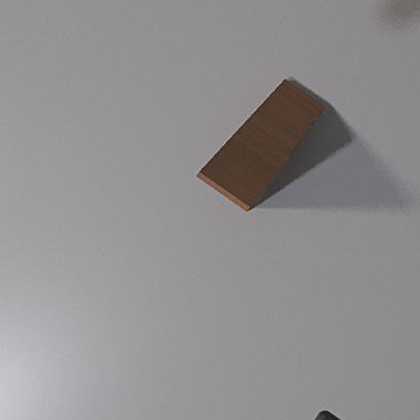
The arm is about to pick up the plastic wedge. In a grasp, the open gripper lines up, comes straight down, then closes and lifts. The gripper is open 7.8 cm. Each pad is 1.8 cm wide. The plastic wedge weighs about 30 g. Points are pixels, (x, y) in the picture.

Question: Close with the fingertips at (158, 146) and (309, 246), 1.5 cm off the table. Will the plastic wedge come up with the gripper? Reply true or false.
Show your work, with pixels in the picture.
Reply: Way in: clear.
The fingers overlap it by 3.2 cm from their tips.
Width at the pads: 2.2 cm
Once gripped, the pads press on it head-on.
Weight: about 30 g
Center of mass: (257, 155), 1.8 cm horizontally from the middle of where it's gripped
The pads can hold that.
Answer: true
